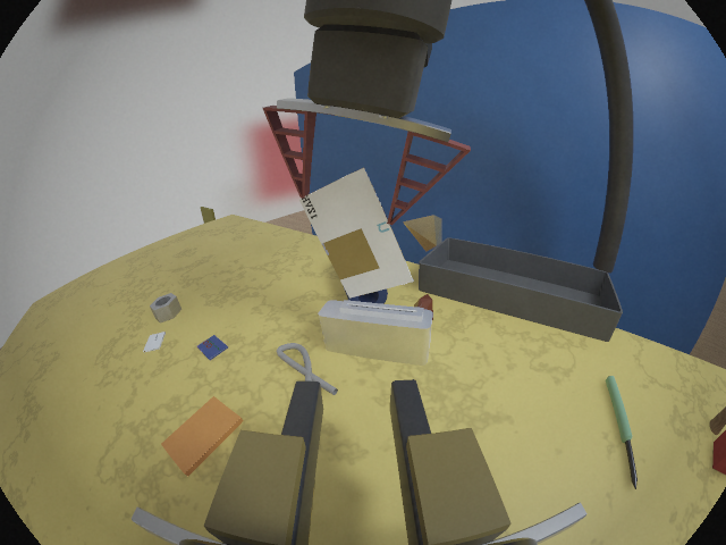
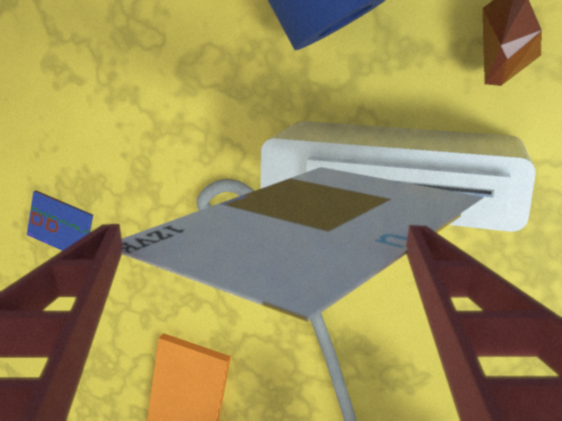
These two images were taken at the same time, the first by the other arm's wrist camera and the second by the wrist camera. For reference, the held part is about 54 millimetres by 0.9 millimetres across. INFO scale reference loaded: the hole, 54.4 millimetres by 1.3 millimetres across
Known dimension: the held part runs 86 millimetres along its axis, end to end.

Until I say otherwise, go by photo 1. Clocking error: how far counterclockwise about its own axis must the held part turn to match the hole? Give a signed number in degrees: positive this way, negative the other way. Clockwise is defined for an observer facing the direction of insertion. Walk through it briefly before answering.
Across its tip, its midline runs from (351,297) to (411,281)
Matched to the hole, that would run from (351,297) to (411,282)
So it's rolled about 1° counterclockwise
=> -1

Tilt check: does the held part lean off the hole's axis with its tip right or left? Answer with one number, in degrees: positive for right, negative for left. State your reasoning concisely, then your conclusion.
Tip at (380,290)
50 mm back along its center line: (351,230)
If it were straight, that would be at (376,226)
The difference has a component of 25.2 px left
At about 1.46 px/mm, that's 25.2 / 1.46 = 17.3 mm
Its back end leans asin(17.3 / 50) = 20° that way, so its tip points right
=> +20

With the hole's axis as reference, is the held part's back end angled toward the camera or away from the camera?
away

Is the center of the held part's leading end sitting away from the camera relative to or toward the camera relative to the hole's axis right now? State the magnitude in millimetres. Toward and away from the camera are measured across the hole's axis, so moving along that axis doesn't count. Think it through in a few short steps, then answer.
Photo 1: tip at (380,290), hole at (381,307)
Photo 2: tip at (396,182), hole at (403,185)
Let g be the gap along the axis, d the offset away from photo 1's camera, and s the offset to the right in photo 1
s ≈ 0.0 mm
In photo 1 it looks 13.3 mm out along the axis: 0.83 g + 0.56 d = 13.3
In photo 2 it looks -0.1 mm out along the axis: 0.27 g - 0.83 d - 0.49 s = -0.1
Solving: g = 13.1 mm, d = 4.4 mm
=> away, 4.4 mm

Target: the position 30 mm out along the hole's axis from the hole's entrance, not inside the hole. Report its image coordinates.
(379,272)

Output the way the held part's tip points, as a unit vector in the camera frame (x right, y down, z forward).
[0.41, 0.85, 0.32]

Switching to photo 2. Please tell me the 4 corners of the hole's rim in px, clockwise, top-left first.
(323,175), (488,191), (487,195), (323,179)

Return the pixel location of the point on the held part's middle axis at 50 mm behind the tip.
(299,227)

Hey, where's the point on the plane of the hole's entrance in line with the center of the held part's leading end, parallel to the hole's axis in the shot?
(400,171)

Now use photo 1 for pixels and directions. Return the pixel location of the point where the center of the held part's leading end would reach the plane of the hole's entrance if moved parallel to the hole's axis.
(380,304)
